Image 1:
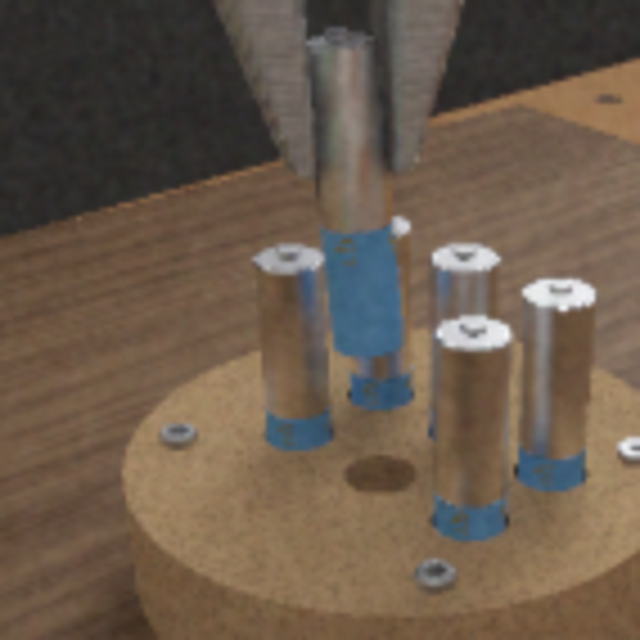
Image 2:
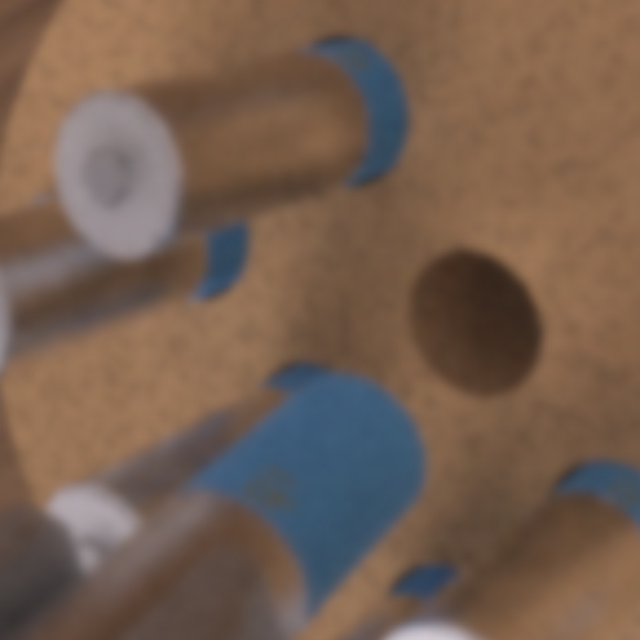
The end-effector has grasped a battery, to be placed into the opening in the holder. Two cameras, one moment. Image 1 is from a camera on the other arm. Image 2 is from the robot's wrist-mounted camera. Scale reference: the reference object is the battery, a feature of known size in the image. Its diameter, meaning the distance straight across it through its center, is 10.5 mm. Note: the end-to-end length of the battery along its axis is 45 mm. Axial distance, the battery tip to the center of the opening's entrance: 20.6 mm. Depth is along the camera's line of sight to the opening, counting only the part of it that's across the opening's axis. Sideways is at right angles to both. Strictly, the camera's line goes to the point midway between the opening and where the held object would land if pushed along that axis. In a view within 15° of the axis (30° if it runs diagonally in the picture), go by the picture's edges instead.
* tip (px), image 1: (369, 346)
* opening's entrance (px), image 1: (380, 474)
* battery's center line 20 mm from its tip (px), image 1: (356, 215)
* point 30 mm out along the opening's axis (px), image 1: (376, 296)
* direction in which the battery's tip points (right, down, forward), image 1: [0.06, 0.88, 0.47]
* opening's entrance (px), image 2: (474, 324)
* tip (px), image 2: (358, 445)
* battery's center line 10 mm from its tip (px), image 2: (292, 508)
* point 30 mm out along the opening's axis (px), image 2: (273, 441)
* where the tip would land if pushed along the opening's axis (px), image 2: (484, 364)
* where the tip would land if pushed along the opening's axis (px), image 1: (372, 464)
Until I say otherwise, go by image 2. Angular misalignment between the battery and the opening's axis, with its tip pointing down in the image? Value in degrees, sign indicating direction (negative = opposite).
-6
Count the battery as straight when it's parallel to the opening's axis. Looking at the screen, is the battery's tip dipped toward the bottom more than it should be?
No
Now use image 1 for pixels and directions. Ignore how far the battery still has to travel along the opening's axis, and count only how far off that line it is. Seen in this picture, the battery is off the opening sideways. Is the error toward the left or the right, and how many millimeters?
Toward the left, 1 mm
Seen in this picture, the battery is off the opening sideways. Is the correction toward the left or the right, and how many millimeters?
Toward the right, 1 mm
